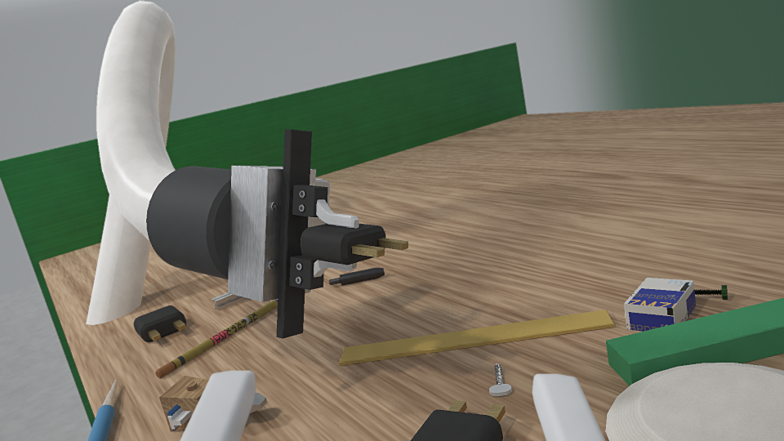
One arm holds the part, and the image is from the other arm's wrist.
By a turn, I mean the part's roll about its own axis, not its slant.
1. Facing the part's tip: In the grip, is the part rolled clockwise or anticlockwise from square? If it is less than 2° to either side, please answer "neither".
anticlockwise
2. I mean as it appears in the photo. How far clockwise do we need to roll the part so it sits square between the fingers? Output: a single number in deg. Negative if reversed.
4.6
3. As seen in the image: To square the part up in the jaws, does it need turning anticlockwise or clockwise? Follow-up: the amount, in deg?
4.6° clockwise
